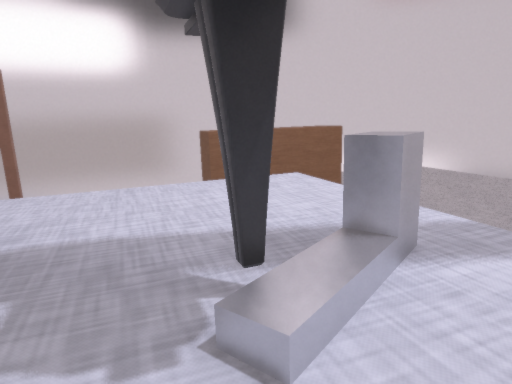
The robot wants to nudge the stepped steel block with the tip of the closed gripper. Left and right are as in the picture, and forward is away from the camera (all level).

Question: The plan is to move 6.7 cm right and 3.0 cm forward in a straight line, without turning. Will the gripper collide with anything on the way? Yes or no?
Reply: Yes
